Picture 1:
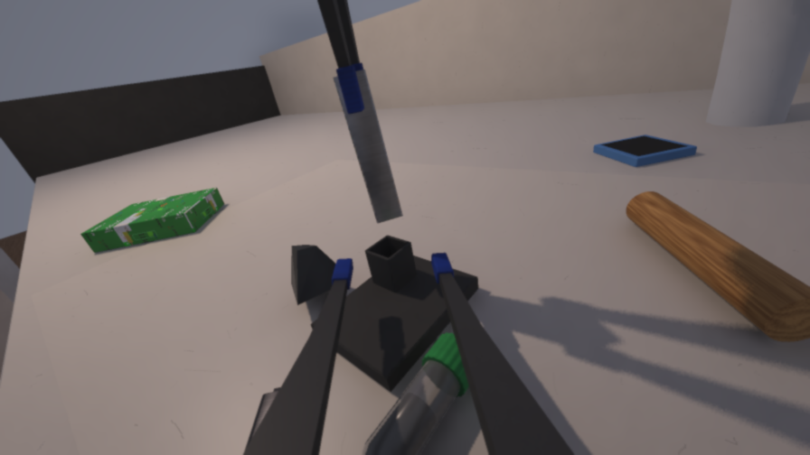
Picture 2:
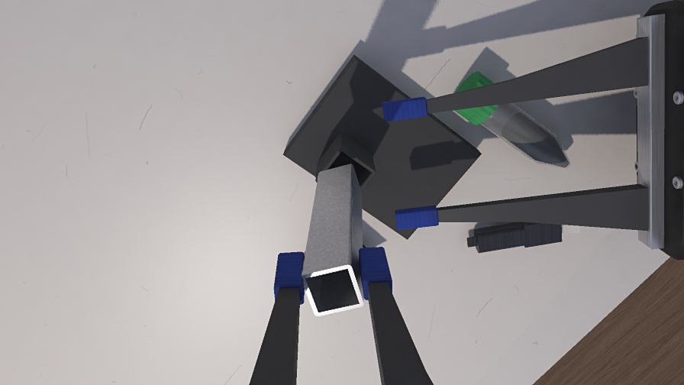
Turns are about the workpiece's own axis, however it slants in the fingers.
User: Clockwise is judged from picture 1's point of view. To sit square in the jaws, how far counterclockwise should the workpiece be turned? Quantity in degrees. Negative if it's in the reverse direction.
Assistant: -14
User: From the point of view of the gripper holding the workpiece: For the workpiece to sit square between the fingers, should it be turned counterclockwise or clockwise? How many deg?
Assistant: clockwise, 14°
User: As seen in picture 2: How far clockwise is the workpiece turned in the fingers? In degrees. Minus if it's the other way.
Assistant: -14
